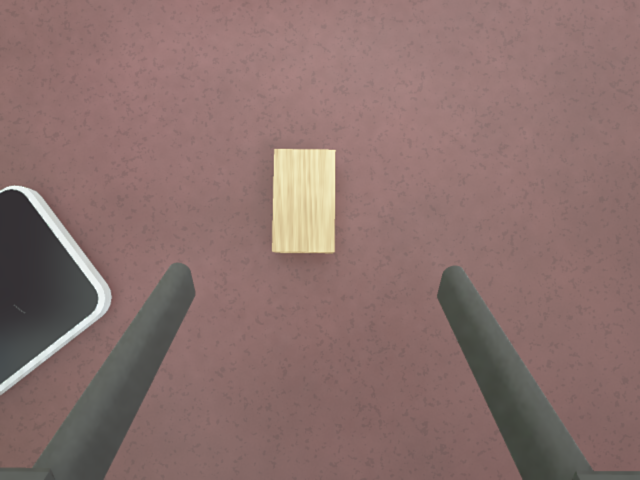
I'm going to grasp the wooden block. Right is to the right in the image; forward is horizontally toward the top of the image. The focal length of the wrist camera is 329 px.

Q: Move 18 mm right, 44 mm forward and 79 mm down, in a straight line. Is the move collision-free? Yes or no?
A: No
